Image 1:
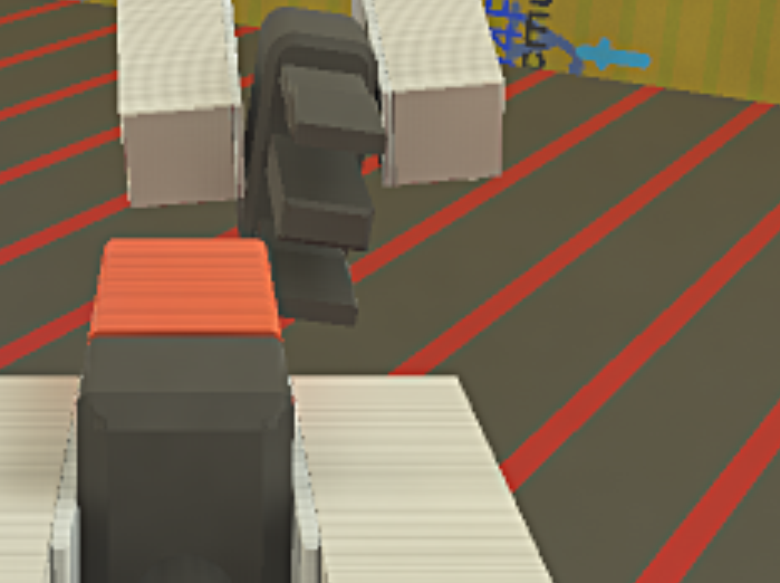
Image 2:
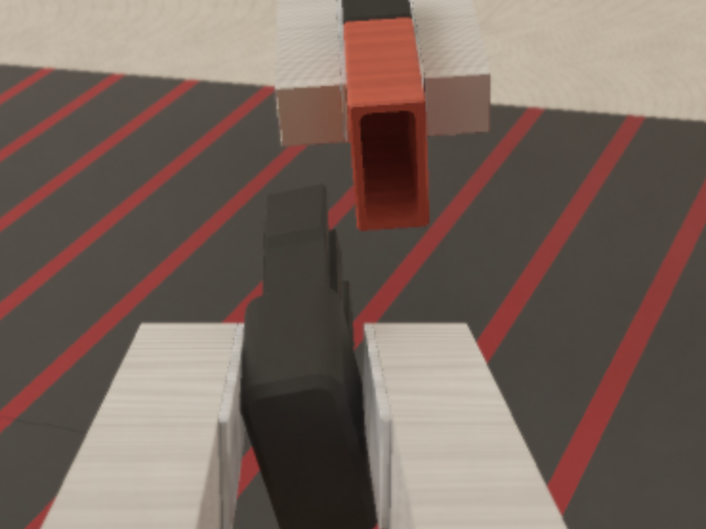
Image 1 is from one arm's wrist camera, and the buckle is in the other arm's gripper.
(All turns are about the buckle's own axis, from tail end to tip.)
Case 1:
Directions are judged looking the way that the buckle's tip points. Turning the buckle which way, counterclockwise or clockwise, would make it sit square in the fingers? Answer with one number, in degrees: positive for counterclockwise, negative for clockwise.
-13
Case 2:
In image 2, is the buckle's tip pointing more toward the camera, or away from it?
away
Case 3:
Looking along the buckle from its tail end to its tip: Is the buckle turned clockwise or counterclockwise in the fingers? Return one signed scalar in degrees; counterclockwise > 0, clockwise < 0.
13
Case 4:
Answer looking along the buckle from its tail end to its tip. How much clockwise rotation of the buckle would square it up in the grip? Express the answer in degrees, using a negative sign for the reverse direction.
13
